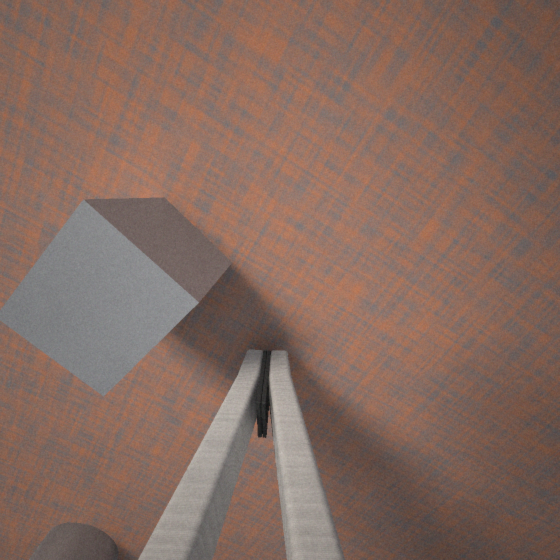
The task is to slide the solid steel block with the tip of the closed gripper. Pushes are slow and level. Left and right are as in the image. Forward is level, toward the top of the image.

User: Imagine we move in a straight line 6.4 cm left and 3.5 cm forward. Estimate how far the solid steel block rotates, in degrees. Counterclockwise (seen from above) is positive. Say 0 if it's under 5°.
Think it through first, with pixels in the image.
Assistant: The push goes from (267, 366) to (140, 305).
In the image, it goes mostly left.
The center of mass is at (138, 284). Projected to the push's height, it's at (161, 270).
The push's line passes below the center of mass.
Pushing left, below the center of mass, turns it clockwise.
Answer: -44
